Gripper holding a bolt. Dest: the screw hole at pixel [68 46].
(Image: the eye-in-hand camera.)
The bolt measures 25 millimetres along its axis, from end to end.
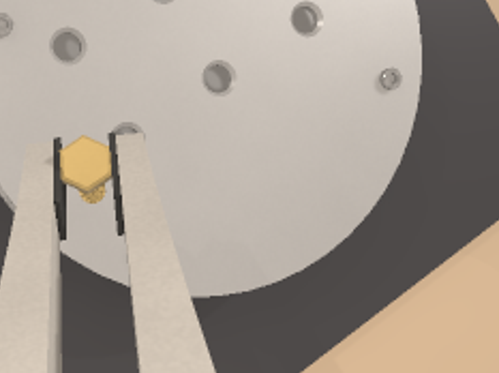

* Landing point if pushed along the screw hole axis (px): (80, 188)
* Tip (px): (92, 190)
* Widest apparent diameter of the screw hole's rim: 30 px
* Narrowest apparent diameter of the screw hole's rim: 28 px
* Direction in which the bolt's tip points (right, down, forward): [0.08, 0.21, 0.97]
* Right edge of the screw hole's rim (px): (82, 46)

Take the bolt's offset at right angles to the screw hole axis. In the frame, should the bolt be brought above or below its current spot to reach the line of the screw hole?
Above

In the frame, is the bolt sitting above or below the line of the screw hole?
Below
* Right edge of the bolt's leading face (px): (105, 190)

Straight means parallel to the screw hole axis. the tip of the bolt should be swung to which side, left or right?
left

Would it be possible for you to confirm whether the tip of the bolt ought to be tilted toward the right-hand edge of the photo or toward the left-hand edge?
It ought to be tilted toward the left-hand edge.
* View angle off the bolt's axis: 11 degrees
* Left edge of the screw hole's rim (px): (53, 45)
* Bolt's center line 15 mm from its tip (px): (88, 174)

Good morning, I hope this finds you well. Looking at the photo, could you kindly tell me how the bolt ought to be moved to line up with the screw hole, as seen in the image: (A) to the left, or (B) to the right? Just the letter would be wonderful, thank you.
A

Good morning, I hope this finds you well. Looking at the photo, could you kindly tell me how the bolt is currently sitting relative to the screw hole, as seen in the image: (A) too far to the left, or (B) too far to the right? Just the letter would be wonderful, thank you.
B
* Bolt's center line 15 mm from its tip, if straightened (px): (113, 194)

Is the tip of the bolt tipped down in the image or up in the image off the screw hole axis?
Down

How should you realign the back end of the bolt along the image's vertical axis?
Tilt it down
